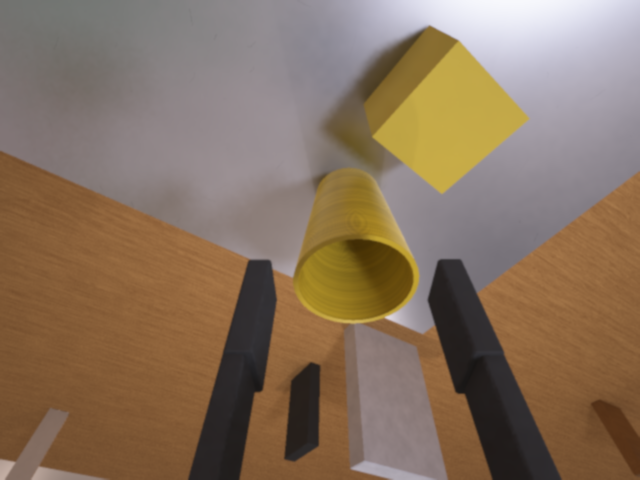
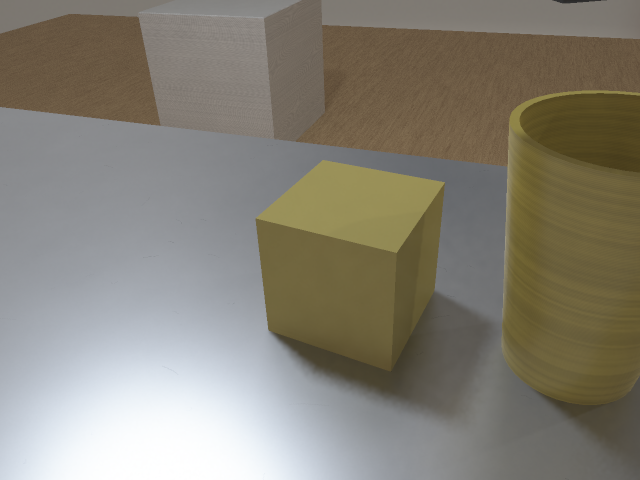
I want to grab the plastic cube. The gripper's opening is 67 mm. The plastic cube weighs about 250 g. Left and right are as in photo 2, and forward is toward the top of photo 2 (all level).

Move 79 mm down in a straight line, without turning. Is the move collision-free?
Yes
